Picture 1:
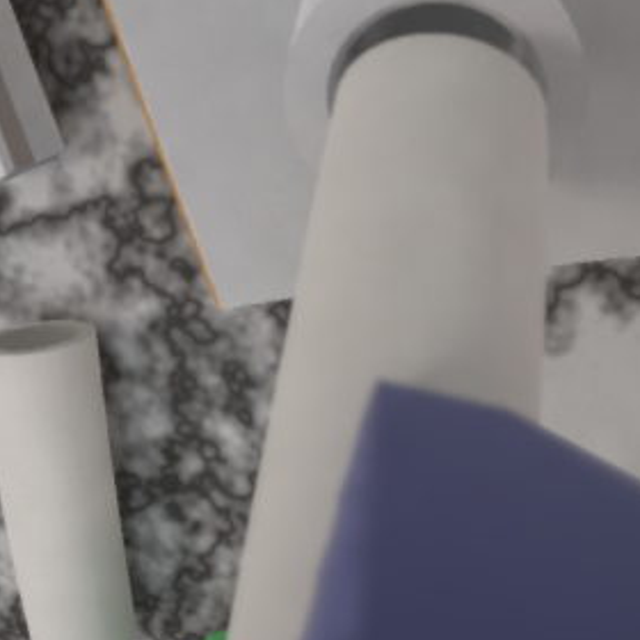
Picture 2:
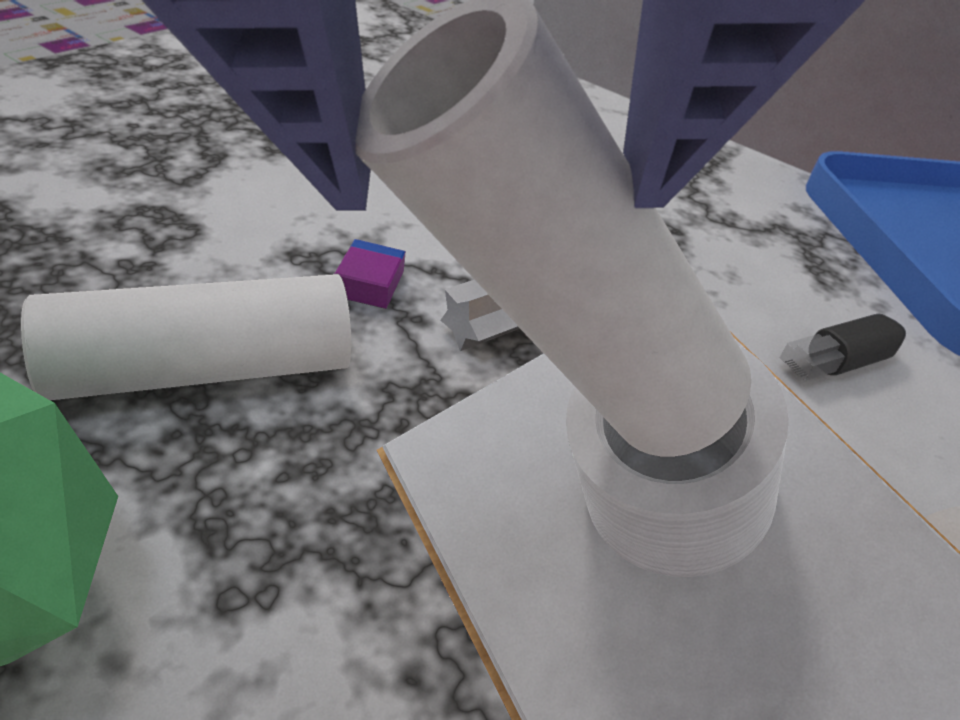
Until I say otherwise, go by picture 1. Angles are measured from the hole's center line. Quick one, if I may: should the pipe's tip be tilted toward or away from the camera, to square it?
Away

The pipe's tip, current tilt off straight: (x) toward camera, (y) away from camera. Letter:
x

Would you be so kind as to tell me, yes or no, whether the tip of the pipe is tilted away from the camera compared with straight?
No

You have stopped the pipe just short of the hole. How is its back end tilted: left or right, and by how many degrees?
Left, 8.4°

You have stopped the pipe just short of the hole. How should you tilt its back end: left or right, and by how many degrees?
Right, 8.4°

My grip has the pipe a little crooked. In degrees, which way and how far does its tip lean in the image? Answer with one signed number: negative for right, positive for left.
-8.4°

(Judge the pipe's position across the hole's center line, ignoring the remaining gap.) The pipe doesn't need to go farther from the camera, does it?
Yes, it does.
